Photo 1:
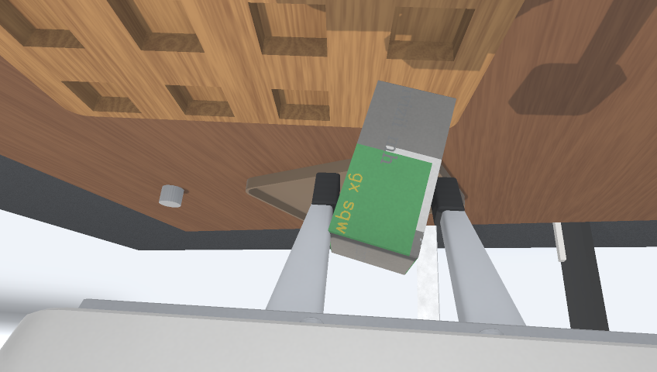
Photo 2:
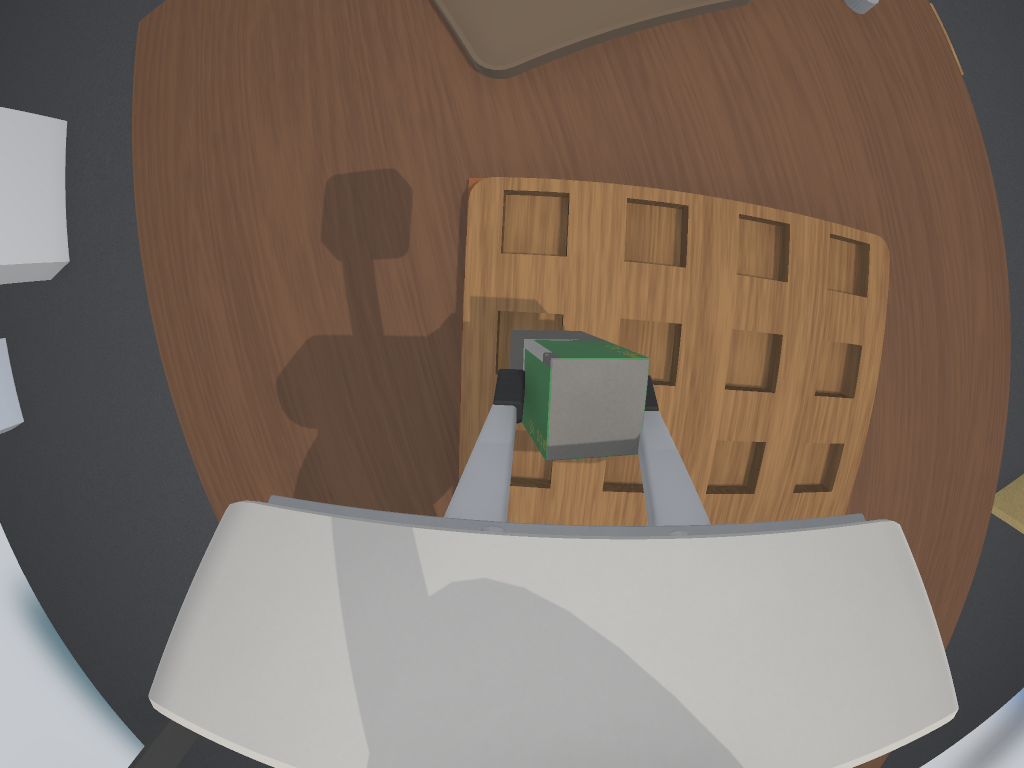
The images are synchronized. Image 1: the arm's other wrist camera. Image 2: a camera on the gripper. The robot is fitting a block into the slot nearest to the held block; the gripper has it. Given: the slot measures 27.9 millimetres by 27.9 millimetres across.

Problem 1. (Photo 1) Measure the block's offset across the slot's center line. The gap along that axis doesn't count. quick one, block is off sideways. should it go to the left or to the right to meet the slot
to the right
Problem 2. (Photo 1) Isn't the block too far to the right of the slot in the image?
No
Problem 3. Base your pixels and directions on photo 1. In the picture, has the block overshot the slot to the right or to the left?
It has overshot to the left.
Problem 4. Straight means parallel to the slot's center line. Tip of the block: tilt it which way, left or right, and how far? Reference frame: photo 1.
14° to the left
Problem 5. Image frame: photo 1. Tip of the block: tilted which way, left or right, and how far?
14° to the right
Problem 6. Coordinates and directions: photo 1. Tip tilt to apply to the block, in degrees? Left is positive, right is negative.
+14°
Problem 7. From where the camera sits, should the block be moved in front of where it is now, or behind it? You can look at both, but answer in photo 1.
behind
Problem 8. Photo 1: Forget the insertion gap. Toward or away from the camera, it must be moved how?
Away from the camera
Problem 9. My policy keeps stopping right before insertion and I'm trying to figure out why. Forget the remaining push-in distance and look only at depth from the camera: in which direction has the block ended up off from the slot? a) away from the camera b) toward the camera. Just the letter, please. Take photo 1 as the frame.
b
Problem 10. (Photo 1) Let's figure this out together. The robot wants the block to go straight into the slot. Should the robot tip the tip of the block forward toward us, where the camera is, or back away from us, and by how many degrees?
Forward toward us, 4 degrees.
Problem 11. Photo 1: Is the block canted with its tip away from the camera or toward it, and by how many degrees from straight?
Tip away from the camera, 4°
